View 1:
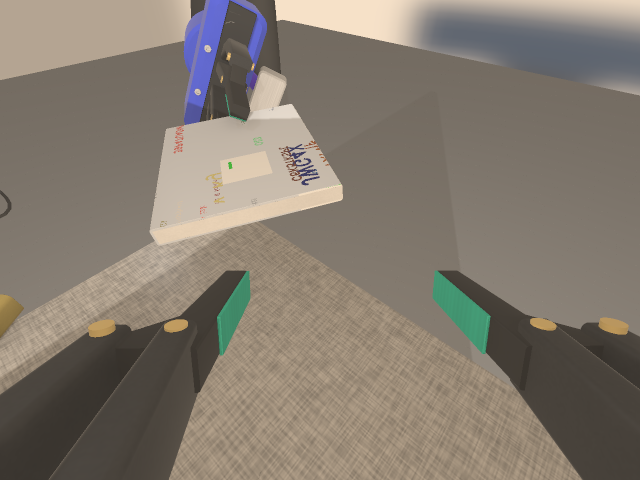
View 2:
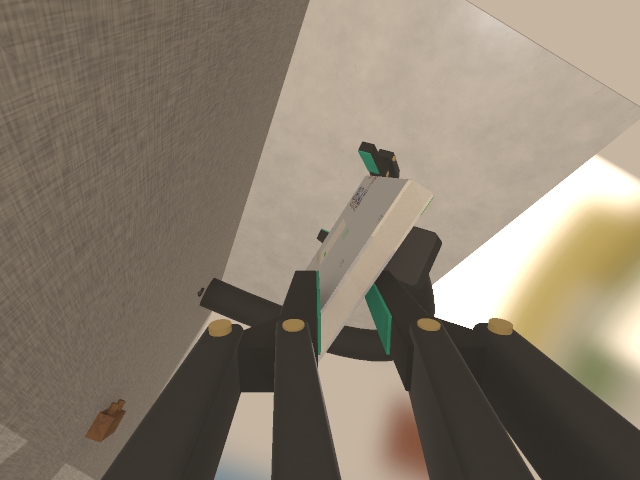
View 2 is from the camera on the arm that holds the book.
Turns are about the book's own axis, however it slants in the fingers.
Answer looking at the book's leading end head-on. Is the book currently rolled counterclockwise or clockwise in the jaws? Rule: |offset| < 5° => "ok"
Counterclockwise
